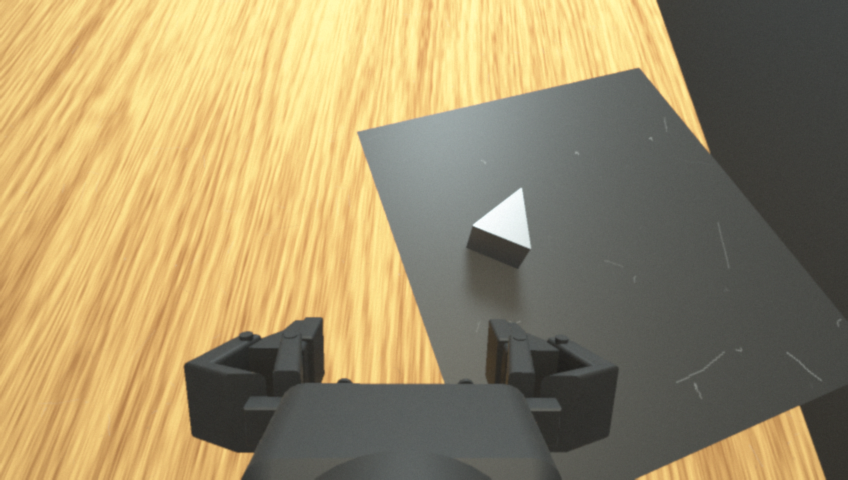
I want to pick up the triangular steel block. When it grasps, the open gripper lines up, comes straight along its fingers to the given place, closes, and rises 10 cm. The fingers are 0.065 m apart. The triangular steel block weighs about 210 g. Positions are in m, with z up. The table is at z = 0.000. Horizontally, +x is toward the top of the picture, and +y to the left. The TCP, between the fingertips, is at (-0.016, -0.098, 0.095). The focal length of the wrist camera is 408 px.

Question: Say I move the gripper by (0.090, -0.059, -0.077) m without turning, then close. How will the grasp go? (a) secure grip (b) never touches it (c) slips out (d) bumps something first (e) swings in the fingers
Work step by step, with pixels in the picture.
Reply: Open fingertips: (448, 238) and (543, 240)
Their height above the table: 0.018 m
Way in: clear.
The fingers overlap it by 0.020 m from their tips.
Width at the pads: 0.035 m
Once gripped, the pads press on it head-on.
Weight: about 210 g
Center of mass: (503, 231)
The pads can hold that.
Answer: a

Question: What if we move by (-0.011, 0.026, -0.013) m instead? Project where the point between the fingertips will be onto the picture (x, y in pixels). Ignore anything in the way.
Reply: (343, 380)

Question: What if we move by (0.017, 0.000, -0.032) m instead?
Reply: (405, 327)
